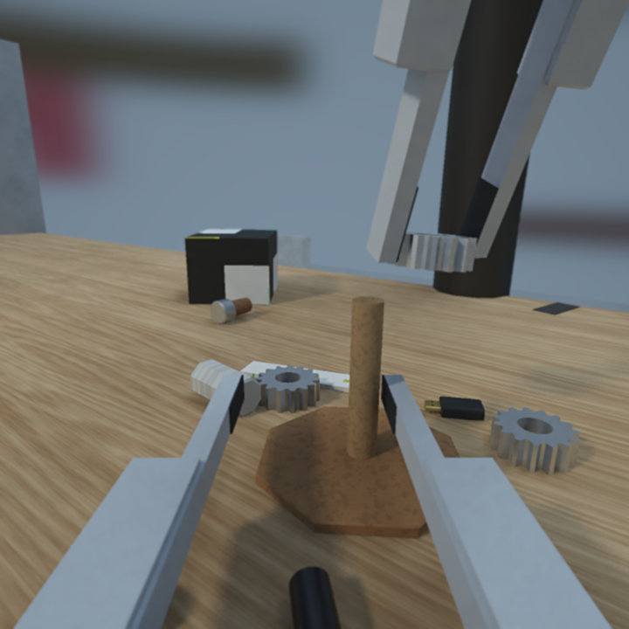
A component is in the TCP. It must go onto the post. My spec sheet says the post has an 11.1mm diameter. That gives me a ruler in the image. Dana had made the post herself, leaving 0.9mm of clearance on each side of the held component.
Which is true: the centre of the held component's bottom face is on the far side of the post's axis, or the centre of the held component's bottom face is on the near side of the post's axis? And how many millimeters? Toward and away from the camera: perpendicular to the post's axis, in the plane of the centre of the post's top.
Far side, 18.5 mm
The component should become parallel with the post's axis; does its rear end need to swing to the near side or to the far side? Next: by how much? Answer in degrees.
Near side, 3 degrees
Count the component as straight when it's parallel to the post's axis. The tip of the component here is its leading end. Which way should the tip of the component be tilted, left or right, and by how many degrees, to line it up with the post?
Right, 3 degrees
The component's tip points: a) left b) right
a
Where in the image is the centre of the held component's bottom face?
[428, 265]
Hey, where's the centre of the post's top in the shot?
[368, 300]
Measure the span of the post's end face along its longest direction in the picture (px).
32 px
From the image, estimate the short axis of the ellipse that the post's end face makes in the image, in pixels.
8 px
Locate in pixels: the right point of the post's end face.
[384, 301]
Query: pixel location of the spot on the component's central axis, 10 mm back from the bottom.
[431, 238]
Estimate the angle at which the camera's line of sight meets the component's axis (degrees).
84 degrees
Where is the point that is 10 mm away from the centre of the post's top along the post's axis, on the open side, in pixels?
[369, 271]
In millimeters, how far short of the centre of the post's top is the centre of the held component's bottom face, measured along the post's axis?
9.9 mm
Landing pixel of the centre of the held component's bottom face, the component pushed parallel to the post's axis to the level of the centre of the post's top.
[426, 291]
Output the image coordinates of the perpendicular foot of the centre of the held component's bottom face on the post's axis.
[369, 271]
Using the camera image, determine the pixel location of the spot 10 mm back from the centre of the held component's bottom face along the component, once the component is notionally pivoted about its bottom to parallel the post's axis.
[430, 238]
